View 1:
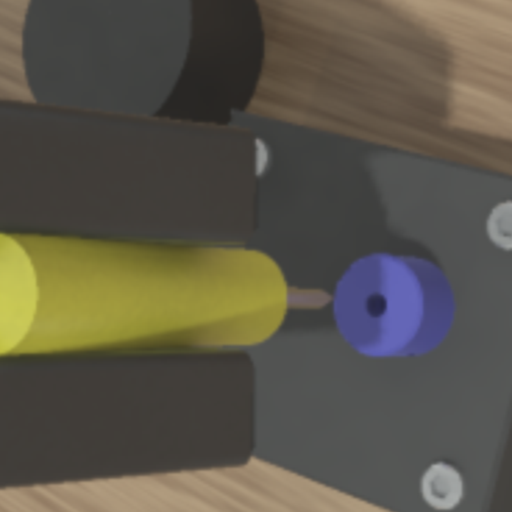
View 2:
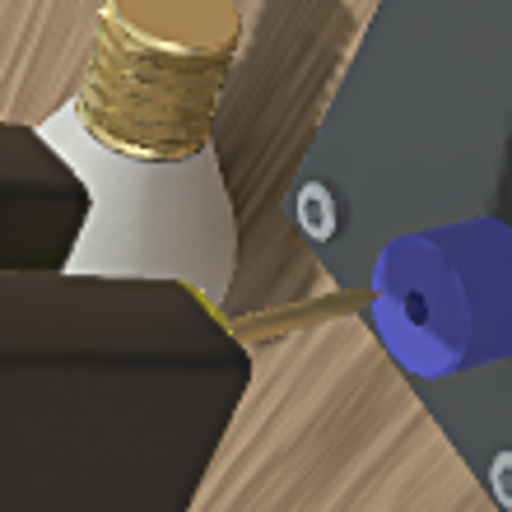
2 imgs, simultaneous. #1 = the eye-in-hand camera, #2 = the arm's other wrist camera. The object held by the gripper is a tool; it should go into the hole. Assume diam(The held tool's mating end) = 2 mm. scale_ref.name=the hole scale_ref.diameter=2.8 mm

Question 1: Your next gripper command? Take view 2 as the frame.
Shift the tool 1.8 mm down in the image and 2.5 mm farther from the camera. Then push it straight in.
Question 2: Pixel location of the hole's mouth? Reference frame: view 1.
(376, 305)
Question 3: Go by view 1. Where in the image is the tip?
(331, 298)
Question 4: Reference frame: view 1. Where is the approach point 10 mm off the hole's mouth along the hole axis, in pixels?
(330, 302)
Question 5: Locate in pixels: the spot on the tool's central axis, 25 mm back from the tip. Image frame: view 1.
(203, 296)
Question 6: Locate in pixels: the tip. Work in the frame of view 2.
(382, 293)
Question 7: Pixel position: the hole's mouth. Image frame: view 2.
(415, 308)
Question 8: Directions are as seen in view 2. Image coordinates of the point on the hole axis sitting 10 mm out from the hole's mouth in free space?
(315, 335)
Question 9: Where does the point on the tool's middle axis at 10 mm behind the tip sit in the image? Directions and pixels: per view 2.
(275, 322)
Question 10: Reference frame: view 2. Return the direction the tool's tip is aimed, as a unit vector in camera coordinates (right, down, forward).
[0.82, -0.23, 0.53]
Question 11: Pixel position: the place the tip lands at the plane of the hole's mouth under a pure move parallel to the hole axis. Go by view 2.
(429, 280)
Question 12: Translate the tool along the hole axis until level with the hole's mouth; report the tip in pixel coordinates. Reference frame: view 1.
(353, 299)
